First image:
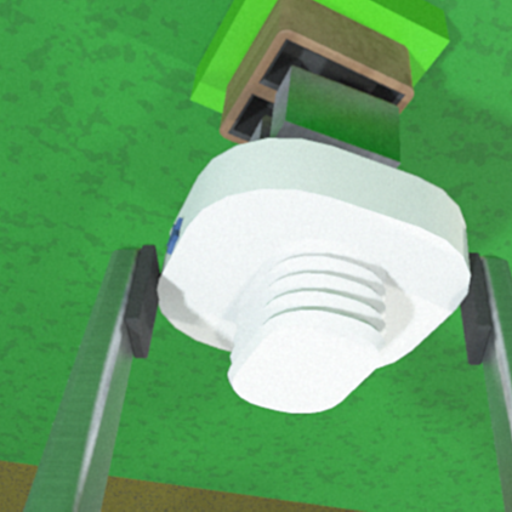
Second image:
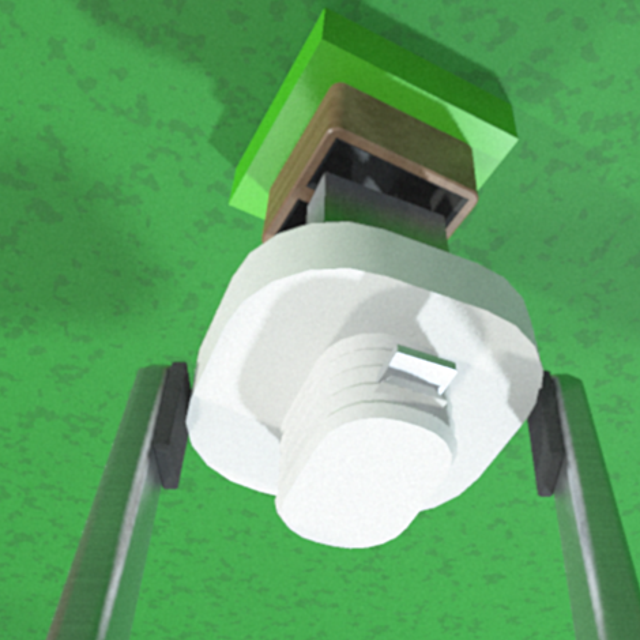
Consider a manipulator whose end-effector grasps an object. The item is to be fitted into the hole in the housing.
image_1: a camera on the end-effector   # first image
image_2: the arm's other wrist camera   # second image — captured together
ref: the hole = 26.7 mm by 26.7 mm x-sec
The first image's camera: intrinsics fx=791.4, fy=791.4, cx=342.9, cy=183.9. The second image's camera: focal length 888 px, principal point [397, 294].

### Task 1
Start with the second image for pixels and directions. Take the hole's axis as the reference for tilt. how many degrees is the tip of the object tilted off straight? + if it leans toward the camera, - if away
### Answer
-4°
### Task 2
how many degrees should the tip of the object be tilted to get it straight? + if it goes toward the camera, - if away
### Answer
+4°
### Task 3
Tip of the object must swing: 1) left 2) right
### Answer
2
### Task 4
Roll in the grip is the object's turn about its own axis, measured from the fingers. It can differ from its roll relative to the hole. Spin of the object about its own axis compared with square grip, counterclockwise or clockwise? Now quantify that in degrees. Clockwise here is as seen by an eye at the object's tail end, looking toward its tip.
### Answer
23° clockwise
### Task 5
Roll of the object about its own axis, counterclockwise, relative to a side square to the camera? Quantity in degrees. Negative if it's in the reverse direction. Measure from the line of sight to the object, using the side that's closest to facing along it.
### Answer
-25
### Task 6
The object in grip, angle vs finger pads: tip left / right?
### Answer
left
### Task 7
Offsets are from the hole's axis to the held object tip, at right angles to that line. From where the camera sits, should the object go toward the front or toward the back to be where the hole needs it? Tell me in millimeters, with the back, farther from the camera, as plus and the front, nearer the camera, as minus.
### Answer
-1.2 mm
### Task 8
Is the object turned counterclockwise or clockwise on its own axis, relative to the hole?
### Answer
counterclockwise
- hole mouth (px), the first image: [314, 114]
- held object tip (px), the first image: [322, 122]
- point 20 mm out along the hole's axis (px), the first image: [312, 177]
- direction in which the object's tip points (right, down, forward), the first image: [0.03, -0.74, 0.67]
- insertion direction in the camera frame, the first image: [-0.01, -0.69, 0.72]
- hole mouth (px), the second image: [367, 221]
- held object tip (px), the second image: [359, 239]
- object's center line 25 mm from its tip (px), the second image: [361, 326]
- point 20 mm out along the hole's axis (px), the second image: [366, 292]
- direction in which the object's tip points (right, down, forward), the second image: [-0.05, -0.64, 0.77]
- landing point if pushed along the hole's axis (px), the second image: [359, 225]
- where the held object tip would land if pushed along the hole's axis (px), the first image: [322, 110]
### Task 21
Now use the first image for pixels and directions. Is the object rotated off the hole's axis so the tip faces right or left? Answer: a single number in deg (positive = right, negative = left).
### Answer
2
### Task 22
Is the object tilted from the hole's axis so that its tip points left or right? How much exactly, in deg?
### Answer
2° right
